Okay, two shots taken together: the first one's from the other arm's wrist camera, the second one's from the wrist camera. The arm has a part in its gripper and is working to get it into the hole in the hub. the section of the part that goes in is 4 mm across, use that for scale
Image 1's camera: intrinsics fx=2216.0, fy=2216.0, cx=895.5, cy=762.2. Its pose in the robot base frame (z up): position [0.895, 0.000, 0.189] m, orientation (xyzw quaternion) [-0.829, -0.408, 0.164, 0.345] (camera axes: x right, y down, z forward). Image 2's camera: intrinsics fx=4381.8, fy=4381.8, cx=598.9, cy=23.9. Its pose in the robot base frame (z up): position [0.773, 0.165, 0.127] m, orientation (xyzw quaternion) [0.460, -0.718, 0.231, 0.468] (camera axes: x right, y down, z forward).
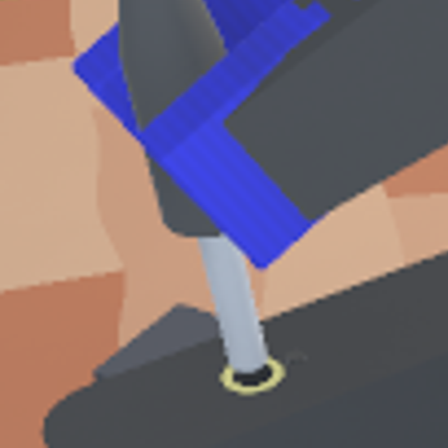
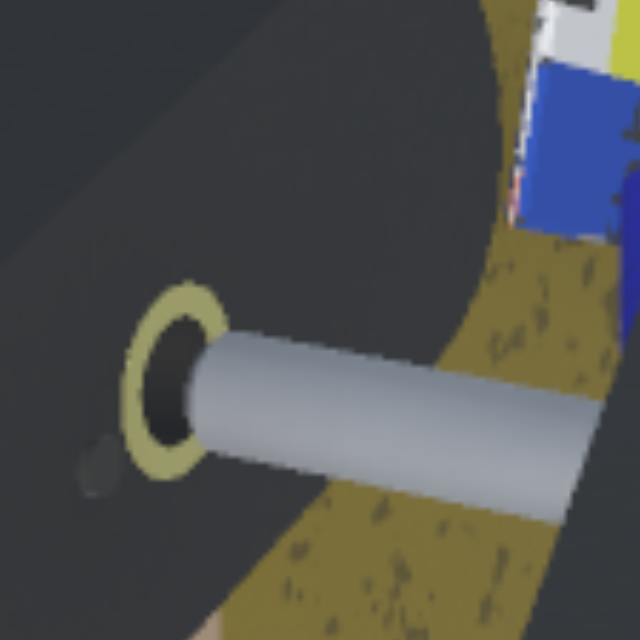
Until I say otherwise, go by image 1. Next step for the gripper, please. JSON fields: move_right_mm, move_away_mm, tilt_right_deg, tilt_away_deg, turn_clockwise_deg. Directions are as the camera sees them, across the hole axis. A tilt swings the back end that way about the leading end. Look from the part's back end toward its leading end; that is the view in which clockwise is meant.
{"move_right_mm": 0.1, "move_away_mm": -0.1, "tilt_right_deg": 1, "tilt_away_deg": -2, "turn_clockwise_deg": 0}
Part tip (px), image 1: (249, 365)
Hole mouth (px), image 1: (252, 374)
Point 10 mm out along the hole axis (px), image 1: (233, 294)
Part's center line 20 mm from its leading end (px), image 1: (207, 195)
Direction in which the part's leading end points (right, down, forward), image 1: [0.01, 0.73, 0.69]
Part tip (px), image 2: (208, 387)
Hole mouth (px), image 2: (176, 381)
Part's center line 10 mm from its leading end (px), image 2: (477, 441)
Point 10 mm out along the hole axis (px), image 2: (443, 424)
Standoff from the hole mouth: 1.2 mm
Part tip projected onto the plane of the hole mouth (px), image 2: (178, 383)
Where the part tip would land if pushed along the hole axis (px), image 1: (252, 374)

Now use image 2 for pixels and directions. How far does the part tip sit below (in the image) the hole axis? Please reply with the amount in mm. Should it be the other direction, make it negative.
0.0
